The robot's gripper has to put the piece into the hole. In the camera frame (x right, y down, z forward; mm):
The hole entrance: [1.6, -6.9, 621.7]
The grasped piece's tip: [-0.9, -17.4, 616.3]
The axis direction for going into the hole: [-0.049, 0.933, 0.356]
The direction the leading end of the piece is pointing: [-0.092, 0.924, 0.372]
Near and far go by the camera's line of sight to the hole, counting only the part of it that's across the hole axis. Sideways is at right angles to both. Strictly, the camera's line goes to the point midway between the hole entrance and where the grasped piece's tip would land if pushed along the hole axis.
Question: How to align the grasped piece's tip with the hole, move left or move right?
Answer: Right

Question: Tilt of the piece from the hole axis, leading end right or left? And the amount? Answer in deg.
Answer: Left, 2 degrees

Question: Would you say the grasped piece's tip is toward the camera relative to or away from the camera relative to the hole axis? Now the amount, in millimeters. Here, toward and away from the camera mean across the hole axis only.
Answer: Toward, 1.4 mm

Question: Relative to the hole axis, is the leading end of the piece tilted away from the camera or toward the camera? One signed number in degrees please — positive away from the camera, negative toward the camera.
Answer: 1
